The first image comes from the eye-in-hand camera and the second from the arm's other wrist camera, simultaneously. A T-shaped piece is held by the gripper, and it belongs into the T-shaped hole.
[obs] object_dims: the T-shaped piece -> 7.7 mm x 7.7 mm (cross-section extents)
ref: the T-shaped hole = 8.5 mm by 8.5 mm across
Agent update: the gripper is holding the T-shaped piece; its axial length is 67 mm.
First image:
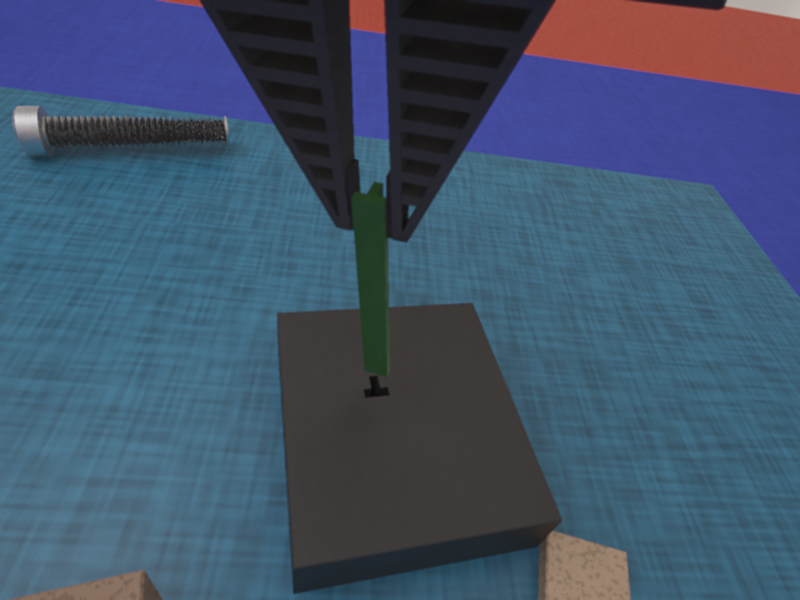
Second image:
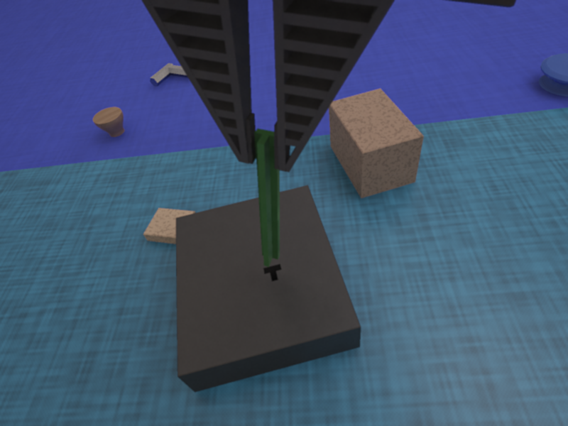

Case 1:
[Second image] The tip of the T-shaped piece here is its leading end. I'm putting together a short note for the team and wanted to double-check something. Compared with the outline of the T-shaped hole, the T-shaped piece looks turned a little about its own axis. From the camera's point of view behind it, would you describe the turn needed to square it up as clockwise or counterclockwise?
Counterclockwise

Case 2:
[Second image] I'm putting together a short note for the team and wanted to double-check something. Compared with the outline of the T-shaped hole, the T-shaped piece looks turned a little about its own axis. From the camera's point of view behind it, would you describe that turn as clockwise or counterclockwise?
Clockwise

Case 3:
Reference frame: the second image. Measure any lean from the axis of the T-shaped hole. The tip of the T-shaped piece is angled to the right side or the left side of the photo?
It is angled to the left side.
